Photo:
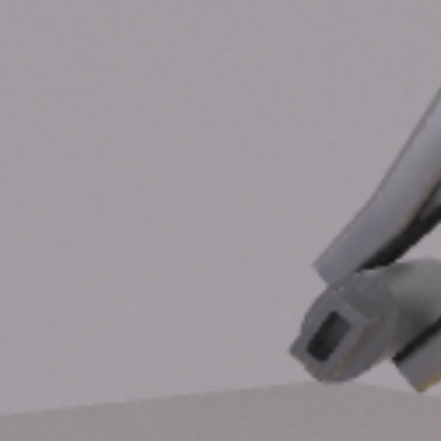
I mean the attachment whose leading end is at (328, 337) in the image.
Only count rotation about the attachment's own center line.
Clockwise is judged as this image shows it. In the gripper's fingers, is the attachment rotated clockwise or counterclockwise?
Counterclockwise
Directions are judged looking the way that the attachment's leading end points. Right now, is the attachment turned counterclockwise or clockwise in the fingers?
Clockwise
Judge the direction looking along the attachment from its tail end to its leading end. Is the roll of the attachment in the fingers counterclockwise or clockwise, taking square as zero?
Clockwise
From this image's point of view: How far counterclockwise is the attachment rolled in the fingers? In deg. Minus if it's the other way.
+13
